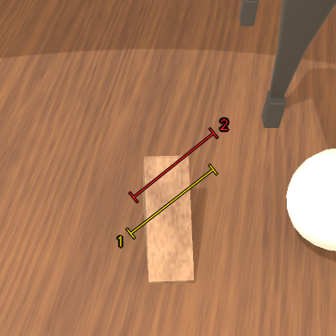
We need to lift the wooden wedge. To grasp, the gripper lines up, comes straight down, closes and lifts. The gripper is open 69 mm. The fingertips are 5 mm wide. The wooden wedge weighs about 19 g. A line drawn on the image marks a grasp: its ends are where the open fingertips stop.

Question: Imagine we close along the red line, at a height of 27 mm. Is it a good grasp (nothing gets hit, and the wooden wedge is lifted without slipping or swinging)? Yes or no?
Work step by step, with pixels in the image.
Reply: Open fingertips: (133, 197) and (213, 133)
Way in: clear.
The fingers overlap it by 12 mm from their tips.
They meet a corner or a slope.
That's too steep for friction to hold.
Answer: No
